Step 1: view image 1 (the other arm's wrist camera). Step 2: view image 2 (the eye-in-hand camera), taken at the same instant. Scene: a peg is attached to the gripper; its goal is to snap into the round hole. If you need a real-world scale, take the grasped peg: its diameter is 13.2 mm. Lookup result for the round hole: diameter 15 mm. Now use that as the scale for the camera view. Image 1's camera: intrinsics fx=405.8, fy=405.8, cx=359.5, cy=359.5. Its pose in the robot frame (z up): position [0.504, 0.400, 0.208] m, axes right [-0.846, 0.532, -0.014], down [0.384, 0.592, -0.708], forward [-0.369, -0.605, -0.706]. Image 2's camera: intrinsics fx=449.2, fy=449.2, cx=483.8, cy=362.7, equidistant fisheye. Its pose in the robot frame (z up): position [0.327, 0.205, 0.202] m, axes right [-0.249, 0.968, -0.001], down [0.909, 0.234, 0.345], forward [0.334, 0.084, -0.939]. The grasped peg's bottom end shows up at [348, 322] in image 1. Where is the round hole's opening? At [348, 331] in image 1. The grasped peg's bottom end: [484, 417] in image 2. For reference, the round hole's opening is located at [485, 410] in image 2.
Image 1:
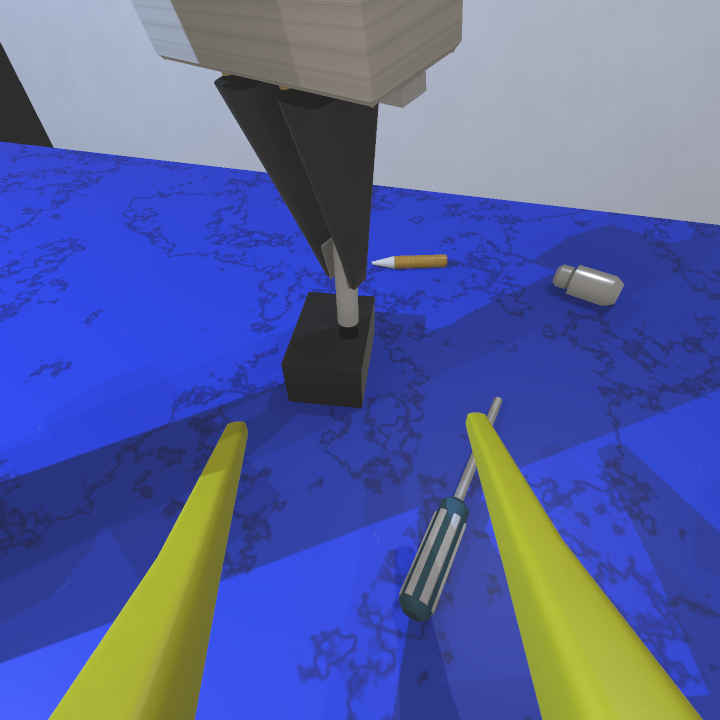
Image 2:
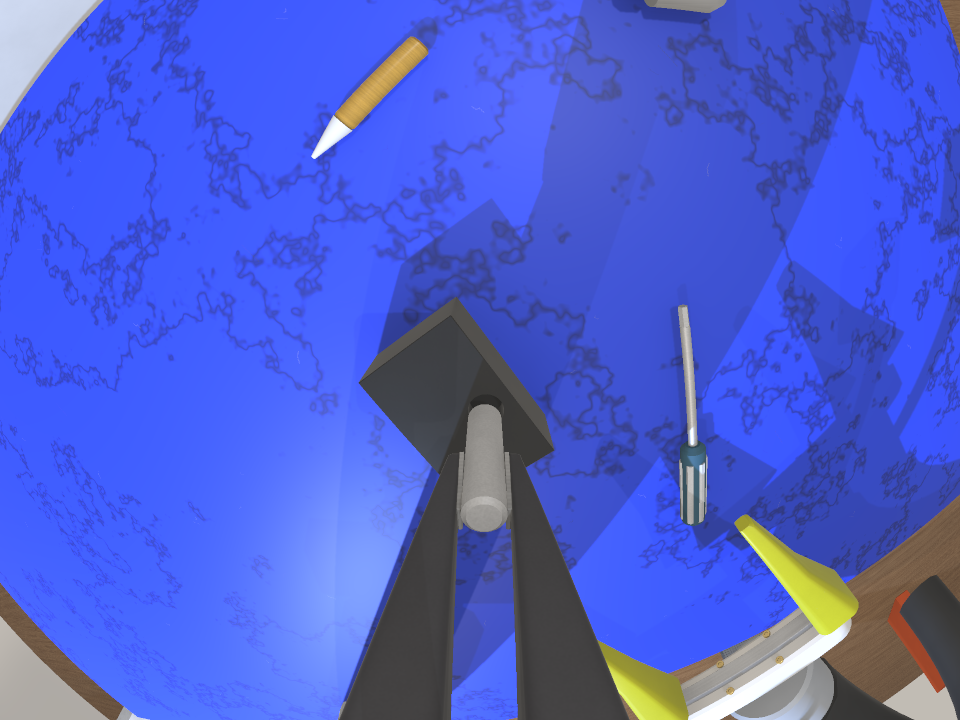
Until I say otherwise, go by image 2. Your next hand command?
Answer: It's lined up and straight, so slide it straight in.
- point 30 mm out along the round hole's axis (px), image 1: [346, 293]
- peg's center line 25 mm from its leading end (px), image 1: [346, 289]
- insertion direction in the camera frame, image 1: [0.01, 0.71, 0.71]
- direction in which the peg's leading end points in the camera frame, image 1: [0.01, 0.71, 0.70]
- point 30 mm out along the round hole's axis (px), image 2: [486, 448]
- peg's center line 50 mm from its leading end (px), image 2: [484, 492]
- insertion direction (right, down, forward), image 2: [0.00, -0.34, 0.94]
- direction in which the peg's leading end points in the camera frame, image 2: [0.00, -0.34, 0.94]
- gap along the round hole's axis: 7 mm
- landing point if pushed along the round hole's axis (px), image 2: [484, 409]
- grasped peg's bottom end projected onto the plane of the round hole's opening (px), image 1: [348, 331]
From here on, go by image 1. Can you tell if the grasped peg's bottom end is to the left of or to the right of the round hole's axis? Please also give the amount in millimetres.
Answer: 0 mm
